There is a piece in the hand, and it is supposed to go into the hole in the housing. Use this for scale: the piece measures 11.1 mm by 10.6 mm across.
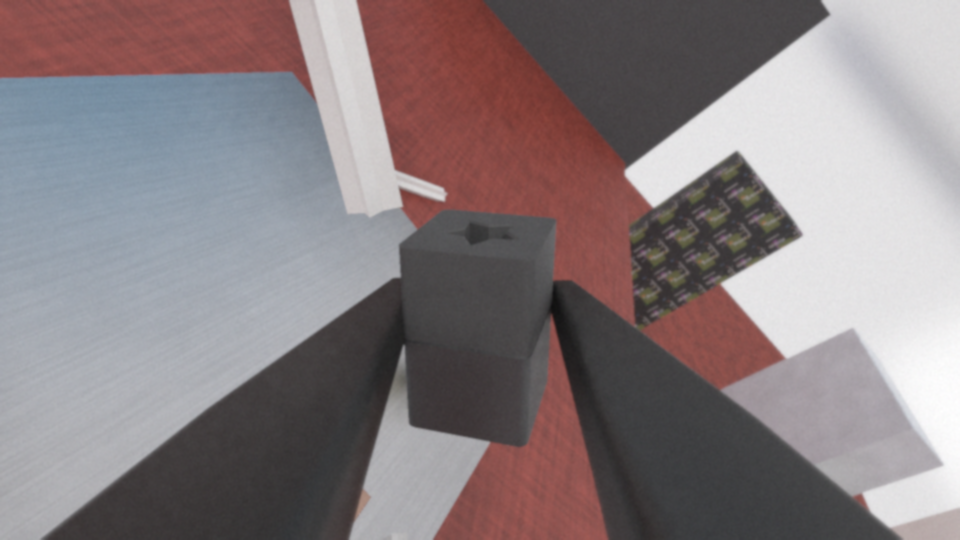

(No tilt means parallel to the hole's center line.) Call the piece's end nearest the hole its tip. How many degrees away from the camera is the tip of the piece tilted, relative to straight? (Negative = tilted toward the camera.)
2°
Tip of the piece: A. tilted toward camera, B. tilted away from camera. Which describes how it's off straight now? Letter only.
B
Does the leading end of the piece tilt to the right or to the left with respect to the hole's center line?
right
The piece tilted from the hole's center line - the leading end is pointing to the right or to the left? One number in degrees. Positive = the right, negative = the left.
+9
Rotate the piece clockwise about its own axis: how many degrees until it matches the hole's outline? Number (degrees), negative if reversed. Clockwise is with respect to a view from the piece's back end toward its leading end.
+12
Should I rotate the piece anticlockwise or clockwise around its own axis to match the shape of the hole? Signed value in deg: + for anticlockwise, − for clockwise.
-12
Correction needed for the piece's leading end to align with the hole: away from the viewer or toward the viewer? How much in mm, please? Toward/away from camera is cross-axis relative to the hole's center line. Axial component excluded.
toward, 11.2 mm
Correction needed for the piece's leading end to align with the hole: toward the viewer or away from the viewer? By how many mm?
toward, 11.2 mm
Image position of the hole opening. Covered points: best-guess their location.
[482, 231]
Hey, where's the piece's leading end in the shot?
[377, 207]
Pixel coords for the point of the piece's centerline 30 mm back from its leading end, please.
[337, 45]
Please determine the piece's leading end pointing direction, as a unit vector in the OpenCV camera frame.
[0.15, 0.89, 0.42]
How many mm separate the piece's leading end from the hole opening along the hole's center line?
1.9 mm
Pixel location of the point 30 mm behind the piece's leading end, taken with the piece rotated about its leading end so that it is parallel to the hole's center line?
[365, 42]
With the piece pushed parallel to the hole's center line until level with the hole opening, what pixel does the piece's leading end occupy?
[377, 216]
